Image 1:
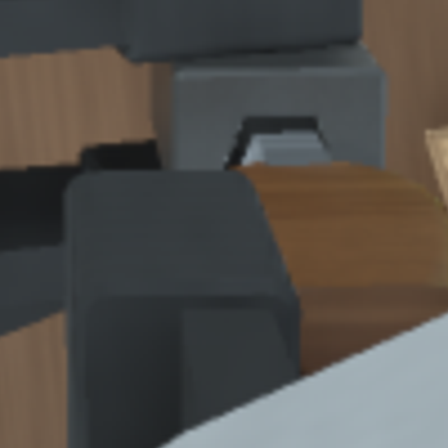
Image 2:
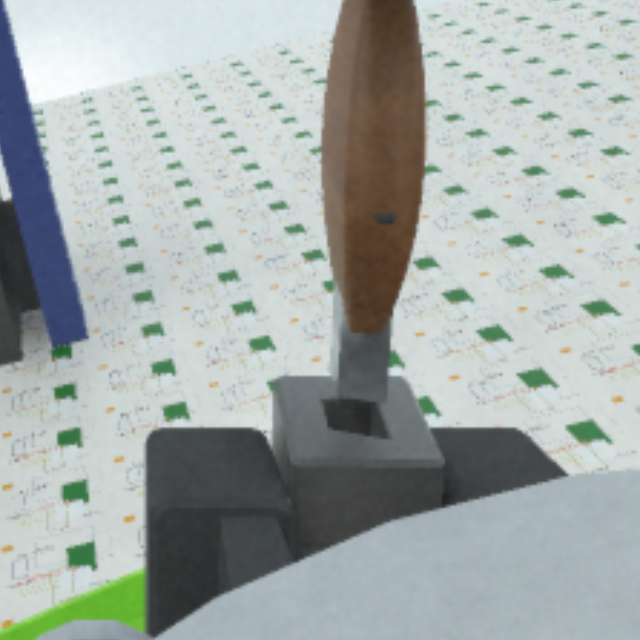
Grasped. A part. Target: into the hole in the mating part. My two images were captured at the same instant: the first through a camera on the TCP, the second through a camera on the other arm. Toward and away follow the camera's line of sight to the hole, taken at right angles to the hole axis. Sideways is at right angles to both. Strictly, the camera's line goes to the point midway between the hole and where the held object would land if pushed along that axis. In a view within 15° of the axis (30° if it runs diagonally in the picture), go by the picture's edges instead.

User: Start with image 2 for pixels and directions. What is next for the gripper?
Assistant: It's lined up and straight, so guide it straight in.
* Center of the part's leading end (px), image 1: (284, 155)
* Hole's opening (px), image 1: (280, 145)
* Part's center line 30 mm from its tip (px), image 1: (367, 333)
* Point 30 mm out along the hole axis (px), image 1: (359, 316)
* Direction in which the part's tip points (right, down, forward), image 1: [0.01, -0.16, 0.99]
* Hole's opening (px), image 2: (354, 414)
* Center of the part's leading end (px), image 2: (355, 384)
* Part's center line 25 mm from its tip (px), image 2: (377, 20)
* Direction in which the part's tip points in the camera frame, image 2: [0.00, 0.95, 0.32]
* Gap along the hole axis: 2.3 mm
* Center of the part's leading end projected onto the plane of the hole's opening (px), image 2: (354, 414)
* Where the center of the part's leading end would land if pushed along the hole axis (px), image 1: (280, 145)
